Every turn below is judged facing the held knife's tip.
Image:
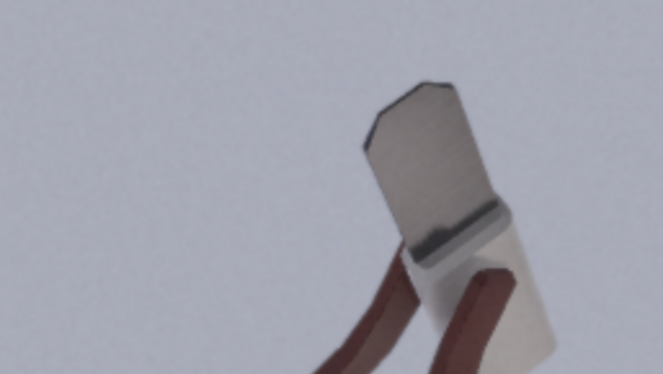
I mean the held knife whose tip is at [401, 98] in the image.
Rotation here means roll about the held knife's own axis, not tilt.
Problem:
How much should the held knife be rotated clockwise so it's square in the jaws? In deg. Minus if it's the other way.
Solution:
-18

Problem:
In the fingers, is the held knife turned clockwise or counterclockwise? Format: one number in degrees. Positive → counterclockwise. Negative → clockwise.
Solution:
-18
